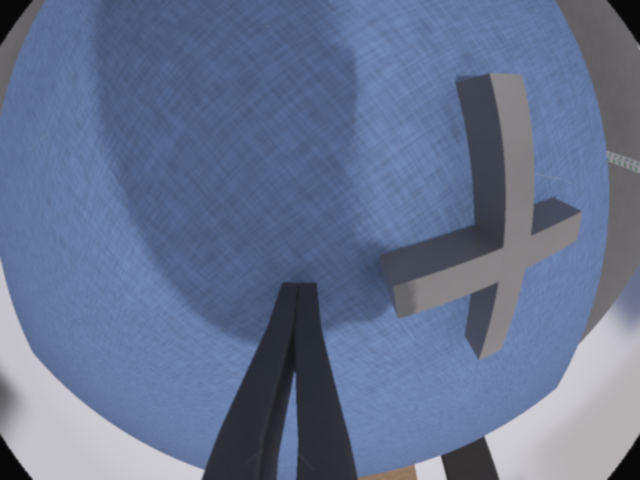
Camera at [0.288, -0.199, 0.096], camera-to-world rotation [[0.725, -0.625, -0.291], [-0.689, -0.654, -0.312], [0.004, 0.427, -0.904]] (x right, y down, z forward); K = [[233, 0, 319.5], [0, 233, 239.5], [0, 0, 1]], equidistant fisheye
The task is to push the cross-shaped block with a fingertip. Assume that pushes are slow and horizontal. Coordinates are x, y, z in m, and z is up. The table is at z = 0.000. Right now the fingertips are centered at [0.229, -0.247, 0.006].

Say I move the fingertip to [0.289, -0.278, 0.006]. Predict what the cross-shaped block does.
It slides along with almost no turn.
